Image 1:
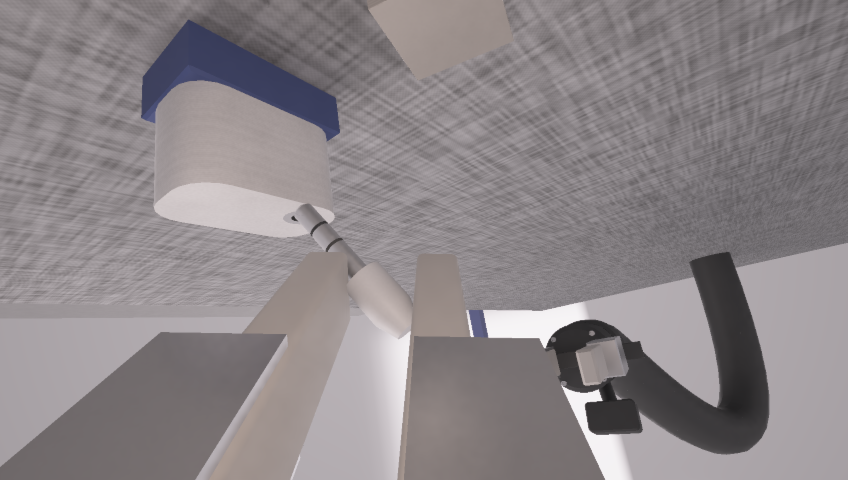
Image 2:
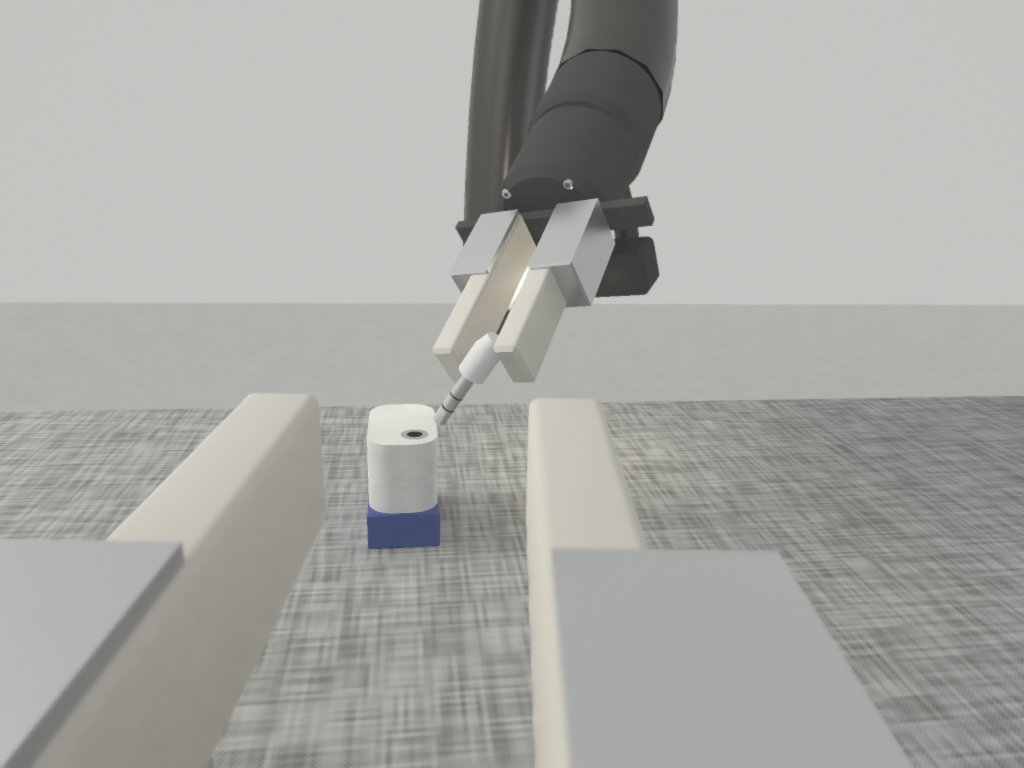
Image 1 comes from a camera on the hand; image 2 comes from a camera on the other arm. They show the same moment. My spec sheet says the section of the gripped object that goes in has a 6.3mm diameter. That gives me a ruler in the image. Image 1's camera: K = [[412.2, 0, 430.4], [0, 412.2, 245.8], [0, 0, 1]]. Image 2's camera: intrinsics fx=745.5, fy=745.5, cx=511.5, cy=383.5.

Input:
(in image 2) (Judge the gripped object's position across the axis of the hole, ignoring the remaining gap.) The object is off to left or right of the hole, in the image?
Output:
Right
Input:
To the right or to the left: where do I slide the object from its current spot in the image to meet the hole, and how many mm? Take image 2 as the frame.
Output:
To the left, 10 mm
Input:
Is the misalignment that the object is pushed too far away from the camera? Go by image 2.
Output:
Yes
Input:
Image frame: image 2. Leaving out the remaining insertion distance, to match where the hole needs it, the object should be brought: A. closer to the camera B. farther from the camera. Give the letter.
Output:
A
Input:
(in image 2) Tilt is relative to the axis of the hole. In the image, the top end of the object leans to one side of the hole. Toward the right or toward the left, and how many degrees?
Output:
Toward the right, 29°
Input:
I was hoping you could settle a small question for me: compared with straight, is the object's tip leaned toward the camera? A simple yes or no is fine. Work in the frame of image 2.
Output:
No
